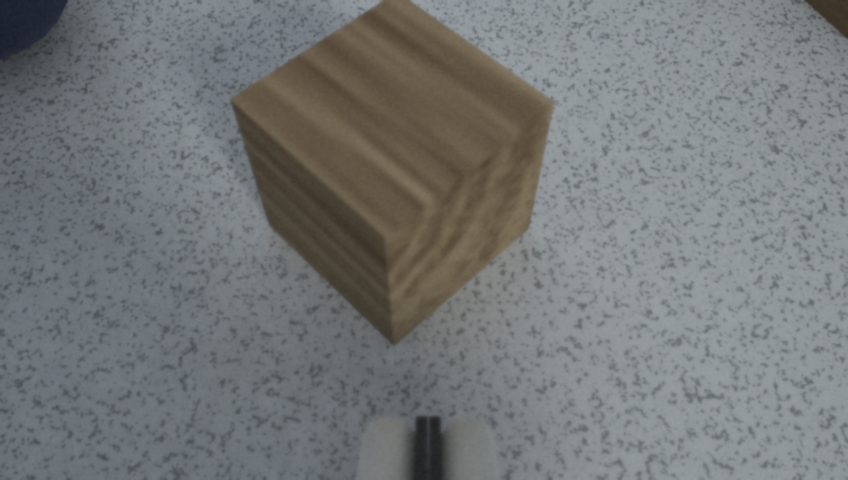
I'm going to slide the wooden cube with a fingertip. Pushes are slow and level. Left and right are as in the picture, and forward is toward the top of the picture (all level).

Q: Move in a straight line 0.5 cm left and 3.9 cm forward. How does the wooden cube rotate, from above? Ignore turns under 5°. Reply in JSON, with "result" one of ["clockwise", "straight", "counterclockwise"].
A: {"result": "clockwise"}

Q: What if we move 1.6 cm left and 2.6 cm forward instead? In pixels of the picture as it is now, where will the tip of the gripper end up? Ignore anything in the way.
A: (342, 318)
